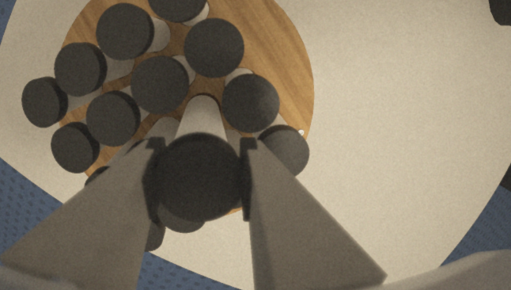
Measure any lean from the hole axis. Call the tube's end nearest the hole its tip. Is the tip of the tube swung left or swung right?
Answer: It's swung left.

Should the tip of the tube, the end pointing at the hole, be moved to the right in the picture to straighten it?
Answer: Yes

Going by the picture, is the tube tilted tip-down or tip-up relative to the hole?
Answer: tip-down
